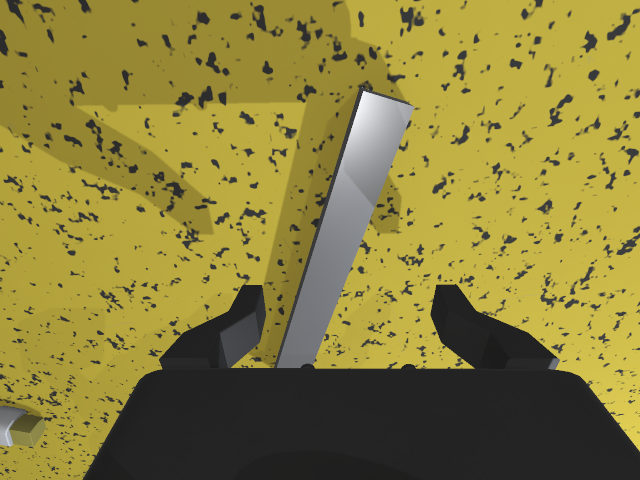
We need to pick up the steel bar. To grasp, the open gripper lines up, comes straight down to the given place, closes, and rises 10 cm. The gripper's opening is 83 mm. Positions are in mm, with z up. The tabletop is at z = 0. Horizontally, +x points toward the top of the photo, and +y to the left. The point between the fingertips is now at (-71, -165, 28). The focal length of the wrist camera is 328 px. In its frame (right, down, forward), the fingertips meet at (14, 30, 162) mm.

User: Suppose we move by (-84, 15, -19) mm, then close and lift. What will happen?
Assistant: It swings in the fingers, since they grip too far from its center of mass.

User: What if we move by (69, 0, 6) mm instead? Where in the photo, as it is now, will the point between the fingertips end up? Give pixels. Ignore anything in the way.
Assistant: (357, 169)

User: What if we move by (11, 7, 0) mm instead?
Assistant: (335, 283)
